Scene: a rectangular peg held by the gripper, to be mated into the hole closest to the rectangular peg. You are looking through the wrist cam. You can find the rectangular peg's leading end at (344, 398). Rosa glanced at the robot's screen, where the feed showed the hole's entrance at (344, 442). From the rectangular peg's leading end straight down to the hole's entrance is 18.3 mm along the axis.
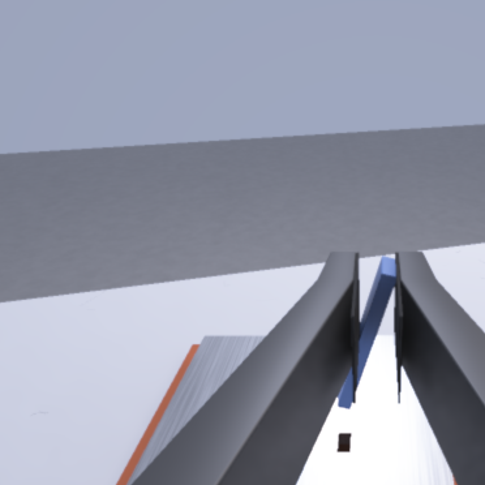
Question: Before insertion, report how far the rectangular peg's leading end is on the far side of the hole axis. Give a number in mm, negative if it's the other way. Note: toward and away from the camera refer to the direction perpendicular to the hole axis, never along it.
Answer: -2.1
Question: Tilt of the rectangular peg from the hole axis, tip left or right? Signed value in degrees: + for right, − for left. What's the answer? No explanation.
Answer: -15
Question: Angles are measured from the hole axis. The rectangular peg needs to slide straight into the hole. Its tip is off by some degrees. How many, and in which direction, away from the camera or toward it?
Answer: 7 degrees, away from the camera.
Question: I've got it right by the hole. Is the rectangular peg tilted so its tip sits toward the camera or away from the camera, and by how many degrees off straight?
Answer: Tip away from the camera, 7°
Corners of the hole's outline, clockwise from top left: (338, 431), (352, 431), (350, 453), (336, 453)
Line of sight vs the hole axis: 48 degrees
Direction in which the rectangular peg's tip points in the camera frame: [-0.27, 0.82, 0.51]
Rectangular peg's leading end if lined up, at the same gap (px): (342, 393)
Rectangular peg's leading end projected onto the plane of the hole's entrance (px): (346, 447)
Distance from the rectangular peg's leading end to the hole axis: 2.2 mm
